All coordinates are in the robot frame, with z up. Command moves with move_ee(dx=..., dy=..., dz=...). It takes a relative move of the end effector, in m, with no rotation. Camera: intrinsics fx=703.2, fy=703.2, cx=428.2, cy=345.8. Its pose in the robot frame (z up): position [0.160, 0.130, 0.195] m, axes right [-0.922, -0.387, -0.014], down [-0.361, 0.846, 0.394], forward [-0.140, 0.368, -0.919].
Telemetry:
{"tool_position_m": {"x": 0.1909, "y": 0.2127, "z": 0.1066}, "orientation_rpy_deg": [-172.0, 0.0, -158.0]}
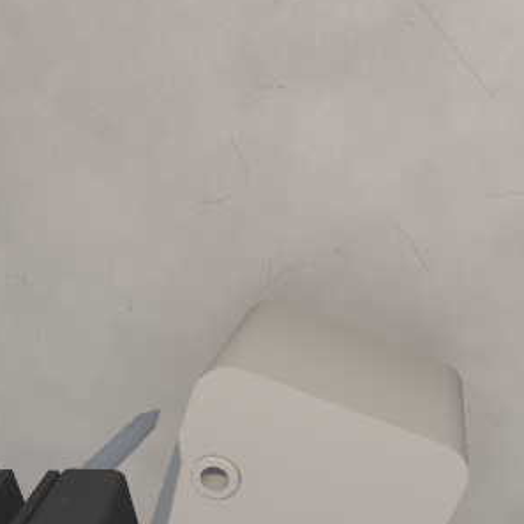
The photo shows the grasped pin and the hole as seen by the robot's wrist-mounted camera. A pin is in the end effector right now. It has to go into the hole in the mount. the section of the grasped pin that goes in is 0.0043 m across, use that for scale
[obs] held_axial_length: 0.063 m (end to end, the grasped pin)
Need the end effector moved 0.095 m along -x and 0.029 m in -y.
move_ee(dx=-0.0950, dy=-0.0290, dz=0.0000)

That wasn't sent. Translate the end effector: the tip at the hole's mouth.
move_ee(dx=-0.0140, dy=0.0244, dz=-0.0164)
